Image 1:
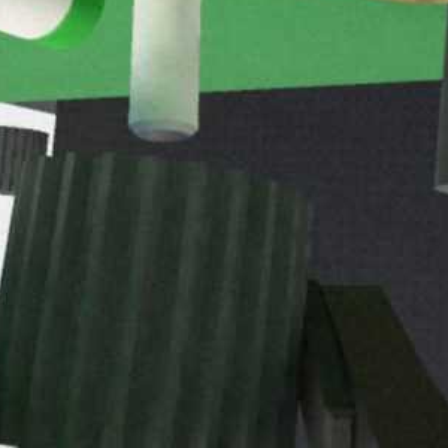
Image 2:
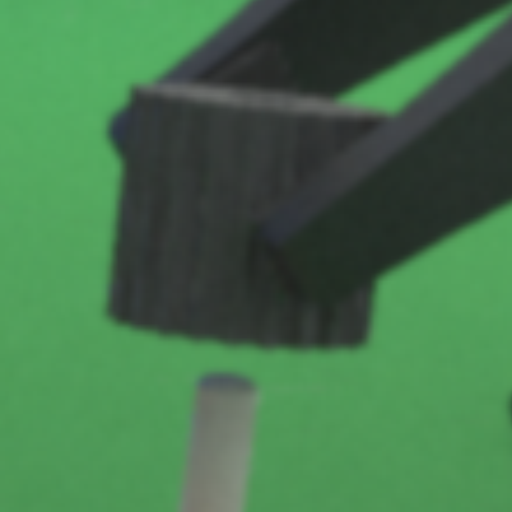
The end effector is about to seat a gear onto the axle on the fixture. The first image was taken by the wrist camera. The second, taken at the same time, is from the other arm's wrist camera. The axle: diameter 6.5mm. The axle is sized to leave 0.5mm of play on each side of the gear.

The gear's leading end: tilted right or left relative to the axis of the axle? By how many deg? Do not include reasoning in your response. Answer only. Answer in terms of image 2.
Right, 1 deg
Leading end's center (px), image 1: (164, 191)
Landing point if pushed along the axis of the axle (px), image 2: (230, 379)
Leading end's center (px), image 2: (237, 328)

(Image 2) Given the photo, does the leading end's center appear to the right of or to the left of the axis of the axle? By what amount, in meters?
0.000 m
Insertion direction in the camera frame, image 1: [0.05, -0.94, 0.34]
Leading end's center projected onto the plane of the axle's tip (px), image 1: (166, 135)
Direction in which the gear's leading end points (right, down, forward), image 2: [-0.11, 0.99, 0.05]
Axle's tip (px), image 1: (163, 135)

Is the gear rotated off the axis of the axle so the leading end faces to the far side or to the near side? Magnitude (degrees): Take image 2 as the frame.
Near side, 5 deg

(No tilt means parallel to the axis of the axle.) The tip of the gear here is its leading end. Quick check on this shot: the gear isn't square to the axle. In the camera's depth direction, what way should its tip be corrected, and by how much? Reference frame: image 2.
Away from the camera, 5°
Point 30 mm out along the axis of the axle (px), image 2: (266, 92)
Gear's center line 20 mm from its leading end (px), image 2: (258, 135)
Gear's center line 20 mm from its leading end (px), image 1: (136, 417)
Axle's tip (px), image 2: (228, 378)
